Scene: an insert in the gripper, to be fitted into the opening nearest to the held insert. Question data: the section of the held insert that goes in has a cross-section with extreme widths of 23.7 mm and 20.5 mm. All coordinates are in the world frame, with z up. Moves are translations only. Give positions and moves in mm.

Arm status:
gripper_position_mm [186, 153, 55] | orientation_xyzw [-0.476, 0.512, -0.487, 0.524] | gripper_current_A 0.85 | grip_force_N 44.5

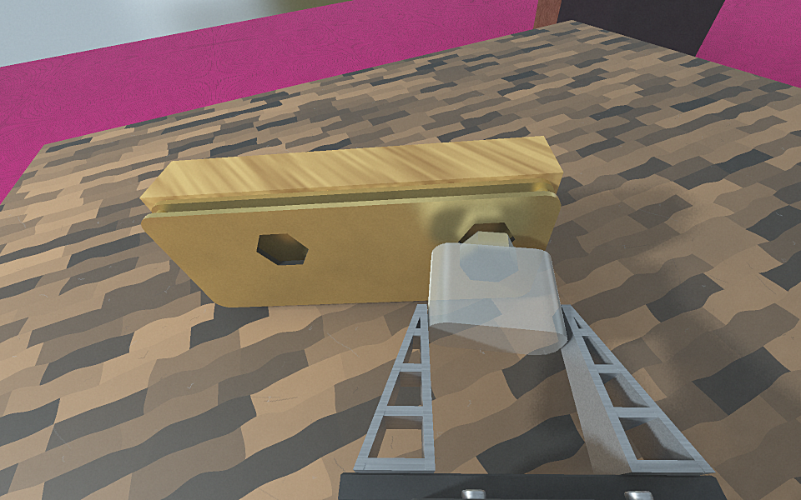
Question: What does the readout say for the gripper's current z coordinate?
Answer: 55
